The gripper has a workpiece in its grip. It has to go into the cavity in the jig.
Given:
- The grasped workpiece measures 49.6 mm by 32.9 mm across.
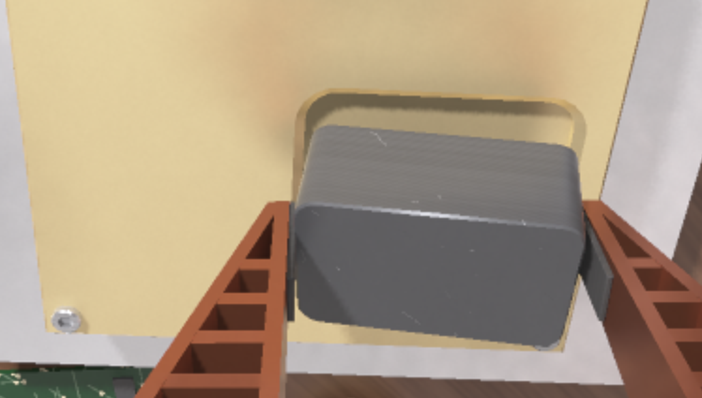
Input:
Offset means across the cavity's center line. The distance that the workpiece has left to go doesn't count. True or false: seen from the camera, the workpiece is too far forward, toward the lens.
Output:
True
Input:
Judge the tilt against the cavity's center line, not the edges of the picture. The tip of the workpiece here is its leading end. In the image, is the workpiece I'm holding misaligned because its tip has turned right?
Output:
Yes
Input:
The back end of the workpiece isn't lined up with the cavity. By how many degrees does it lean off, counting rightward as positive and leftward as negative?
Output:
-11.3°
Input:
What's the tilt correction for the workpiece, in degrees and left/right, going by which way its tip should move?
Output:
11.3° left
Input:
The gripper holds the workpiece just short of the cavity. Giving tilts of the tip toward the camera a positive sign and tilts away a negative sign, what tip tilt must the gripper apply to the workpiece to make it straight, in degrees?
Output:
-9.3°
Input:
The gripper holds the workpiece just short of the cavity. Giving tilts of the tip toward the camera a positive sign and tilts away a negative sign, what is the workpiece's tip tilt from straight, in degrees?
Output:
+9.3°
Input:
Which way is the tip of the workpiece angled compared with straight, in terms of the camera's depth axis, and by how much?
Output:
Toward the camera, 9.3°
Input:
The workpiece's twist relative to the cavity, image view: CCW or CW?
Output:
CCW
